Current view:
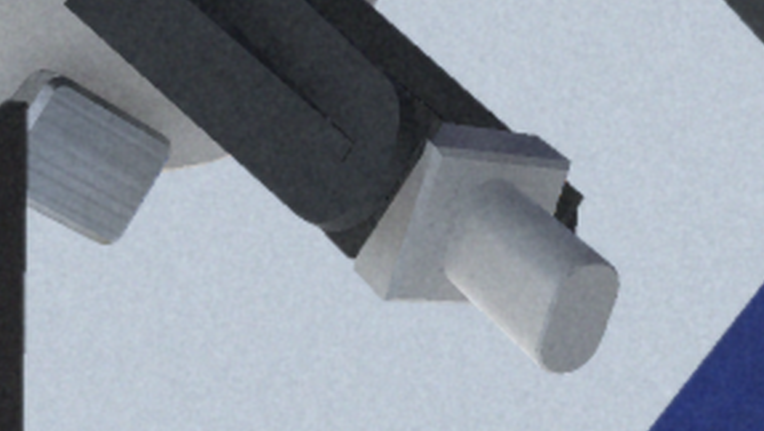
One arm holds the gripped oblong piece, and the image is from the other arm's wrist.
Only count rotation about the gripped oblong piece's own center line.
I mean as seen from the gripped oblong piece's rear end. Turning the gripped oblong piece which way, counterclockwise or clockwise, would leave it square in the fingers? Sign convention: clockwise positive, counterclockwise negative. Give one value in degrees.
-18
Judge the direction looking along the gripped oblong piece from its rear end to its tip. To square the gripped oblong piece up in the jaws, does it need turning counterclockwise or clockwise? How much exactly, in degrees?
18° counterclockwise
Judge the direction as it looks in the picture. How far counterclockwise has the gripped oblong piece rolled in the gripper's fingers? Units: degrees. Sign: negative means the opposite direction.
18
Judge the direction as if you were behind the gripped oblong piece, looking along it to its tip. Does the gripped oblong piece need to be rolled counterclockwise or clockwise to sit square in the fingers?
counterclockwise
